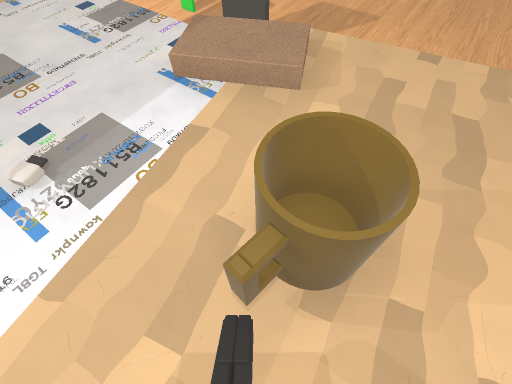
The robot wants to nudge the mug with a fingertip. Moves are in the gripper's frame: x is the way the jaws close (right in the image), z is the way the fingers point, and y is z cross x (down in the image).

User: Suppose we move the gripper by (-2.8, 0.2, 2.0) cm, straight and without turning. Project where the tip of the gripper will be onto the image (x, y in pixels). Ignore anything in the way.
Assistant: (189, 307)

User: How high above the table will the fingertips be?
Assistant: 1.8 cm

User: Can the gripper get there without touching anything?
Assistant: Yes
